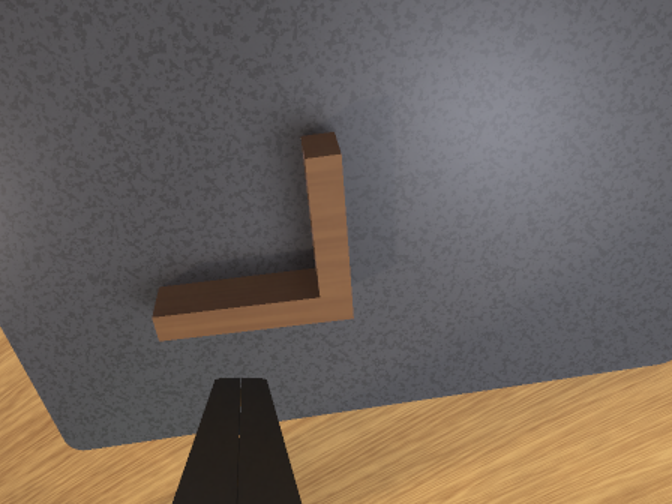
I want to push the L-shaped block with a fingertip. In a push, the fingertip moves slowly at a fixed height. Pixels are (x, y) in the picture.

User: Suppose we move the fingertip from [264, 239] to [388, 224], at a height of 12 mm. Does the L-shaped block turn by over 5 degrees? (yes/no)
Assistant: yes

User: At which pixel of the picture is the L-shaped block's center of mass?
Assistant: [283, 268]

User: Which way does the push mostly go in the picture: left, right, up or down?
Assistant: right
